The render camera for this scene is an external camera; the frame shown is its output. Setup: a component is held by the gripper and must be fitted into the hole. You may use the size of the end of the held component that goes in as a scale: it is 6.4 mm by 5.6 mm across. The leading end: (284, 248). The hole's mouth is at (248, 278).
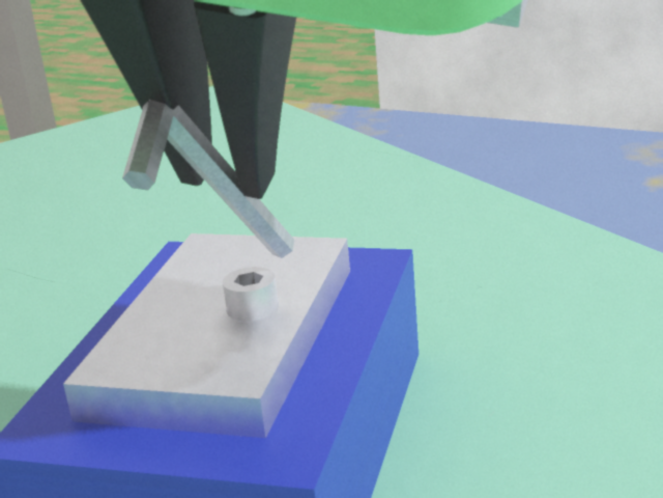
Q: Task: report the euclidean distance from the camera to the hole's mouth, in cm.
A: 24.5 cm
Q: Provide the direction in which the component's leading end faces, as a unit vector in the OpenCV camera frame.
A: [0.44, 0.54, 0.72]
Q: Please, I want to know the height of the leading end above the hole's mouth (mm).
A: 5
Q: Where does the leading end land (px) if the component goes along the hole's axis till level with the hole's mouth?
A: (286, 265)
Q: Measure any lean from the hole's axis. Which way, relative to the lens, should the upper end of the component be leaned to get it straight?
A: Away from the lens
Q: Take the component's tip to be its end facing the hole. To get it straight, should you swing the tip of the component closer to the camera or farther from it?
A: closer
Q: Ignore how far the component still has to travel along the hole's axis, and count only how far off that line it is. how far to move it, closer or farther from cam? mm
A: closer, 4 mm
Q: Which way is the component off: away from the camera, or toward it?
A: away
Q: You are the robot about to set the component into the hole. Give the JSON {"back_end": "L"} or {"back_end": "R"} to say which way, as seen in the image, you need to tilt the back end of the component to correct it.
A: {"back_end": "R"}
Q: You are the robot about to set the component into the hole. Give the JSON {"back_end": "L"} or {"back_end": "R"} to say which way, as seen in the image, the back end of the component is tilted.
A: {"back_end": "L"}
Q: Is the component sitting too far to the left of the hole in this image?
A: No
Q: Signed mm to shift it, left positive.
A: 9 mm
